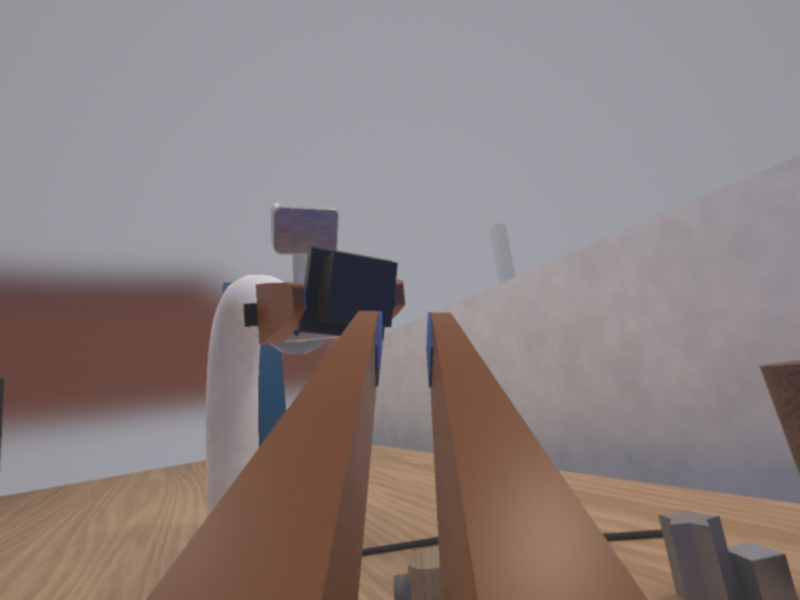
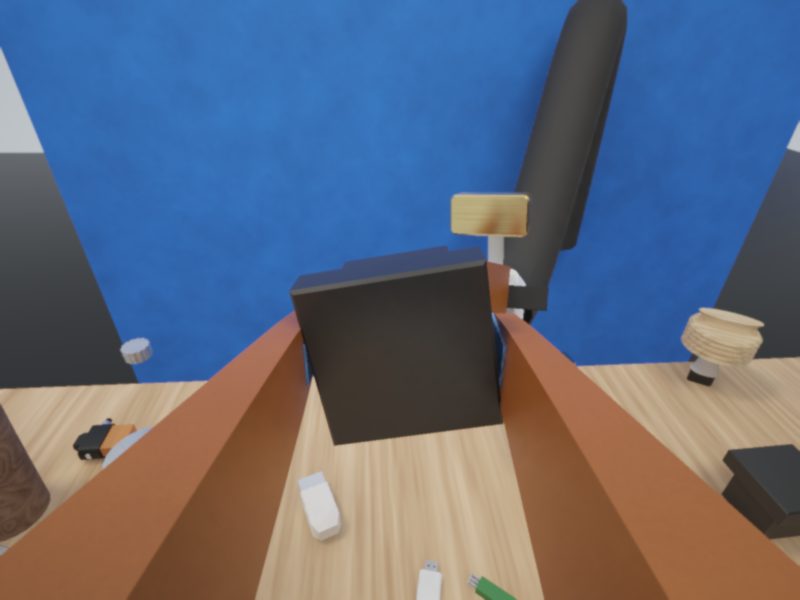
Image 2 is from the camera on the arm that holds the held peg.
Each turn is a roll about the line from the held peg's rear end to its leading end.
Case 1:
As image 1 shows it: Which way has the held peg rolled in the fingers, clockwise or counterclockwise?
clockwise
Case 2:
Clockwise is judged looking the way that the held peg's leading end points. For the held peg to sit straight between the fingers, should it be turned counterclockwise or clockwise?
clockwise
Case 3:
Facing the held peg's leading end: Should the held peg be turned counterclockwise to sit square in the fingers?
yes
